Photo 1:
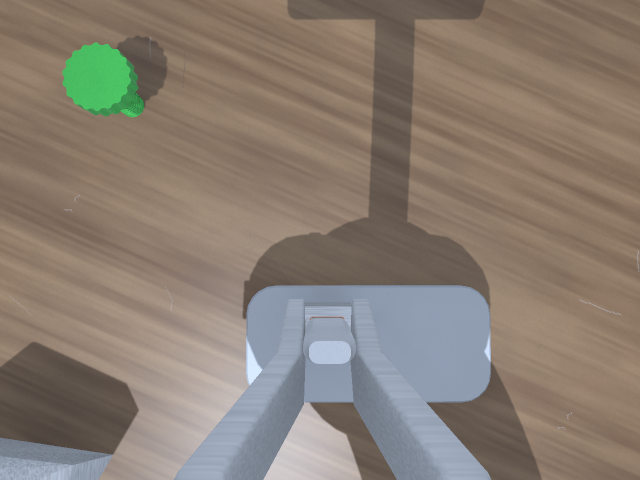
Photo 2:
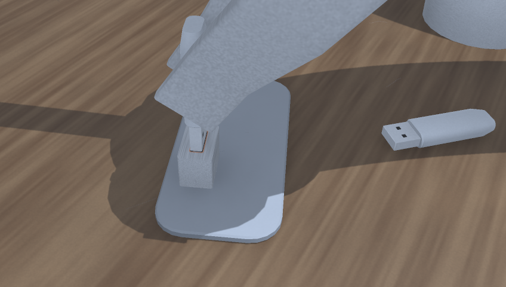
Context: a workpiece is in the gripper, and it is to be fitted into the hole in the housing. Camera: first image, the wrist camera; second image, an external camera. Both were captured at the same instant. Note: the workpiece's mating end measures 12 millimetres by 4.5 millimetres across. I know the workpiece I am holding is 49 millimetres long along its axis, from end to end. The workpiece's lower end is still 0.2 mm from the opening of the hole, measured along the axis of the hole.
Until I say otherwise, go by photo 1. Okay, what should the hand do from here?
It's lined up and straight, so push it straight in.
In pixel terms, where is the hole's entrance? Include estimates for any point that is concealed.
(327, 324)
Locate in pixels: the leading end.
(327, 324)
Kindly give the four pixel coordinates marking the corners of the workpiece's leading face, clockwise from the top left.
(310, 317), (343, 317), (343, 330), (310, 330)
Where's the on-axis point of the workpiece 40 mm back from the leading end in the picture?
(329, 345)
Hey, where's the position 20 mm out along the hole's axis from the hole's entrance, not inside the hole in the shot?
(328, 333)
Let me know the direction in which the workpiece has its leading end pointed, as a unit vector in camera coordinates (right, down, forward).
[0.00, 0.03, 1.00]
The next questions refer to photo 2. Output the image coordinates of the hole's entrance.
(198, 141)
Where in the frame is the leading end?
(198, 140)
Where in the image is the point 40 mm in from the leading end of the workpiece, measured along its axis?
(194, 49)
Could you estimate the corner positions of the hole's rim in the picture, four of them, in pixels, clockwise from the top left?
(195, 130), (207, 131), (202, 152), (189, 151)
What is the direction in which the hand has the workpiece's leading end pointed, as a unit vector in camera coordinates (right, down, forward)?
[-0.04, 0.76, 0.65]
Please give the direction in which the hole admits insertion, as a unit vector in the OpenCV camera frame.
[-0.04, 0.76, 0.65]
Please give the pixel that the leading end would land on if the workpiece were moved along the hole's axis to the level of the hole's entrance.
(198, 141)
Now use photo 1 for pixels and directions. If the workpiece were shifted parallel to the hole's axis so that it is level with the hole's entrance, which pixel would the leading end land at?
(327, 323)
